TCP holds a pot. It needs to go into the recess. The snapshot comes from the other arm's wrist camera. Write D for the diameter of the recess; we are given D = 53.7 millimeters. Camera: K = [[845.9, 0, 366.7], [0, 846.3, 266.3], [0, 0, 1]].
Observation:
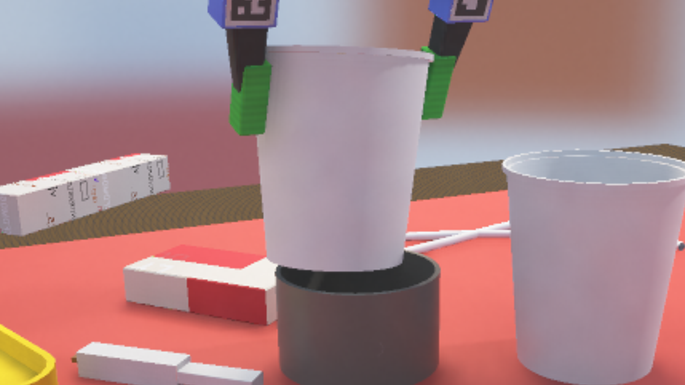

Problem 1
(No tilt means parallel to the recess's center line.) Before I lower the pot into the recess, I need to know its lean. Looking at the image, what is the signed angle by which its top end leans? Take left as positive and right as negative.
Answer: -3°

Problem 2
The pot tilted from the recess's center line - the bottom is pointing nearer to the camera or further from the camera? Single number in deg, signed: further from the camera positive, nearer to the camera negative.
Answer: -7

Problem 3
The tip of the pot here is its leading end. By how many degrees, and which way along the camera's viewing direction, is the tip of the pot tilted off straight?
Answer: 7° toward the camera

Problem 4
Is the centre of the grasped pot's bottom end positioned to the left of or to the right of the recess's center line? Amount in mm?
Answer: left, 8 mm

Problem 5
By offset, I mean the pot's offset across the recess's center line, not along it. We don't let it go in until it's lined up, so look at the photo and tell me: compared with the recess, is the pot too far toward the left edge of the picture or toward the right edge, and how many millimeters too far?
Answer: Toward the left edge, 8 mm

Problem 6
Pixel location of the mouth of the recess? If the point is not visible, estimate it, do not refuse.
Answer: (357, 268)

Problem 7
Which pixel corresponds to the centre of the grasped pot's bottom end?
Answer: (334, 258)

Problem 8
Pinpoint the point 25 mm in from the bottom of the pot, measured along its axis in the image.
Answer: (336, 186)

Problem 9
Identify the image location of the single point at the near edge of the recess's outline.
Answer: (359, 293)

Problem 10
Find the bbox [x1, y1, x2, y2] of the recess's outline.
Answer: [280, 247, 434, 293]

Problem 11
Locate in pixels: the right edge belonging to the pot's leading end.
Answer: (402, 260)

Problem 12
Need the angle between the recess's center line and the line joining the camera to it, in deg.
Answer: 73 degrees

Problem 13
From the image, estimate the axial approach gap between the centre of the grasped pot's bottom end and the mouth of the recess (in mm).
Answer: 3 mm

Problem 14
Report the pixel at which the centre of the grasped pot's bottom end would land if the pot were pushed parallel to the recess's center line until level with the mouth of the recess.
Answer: (335, 267)
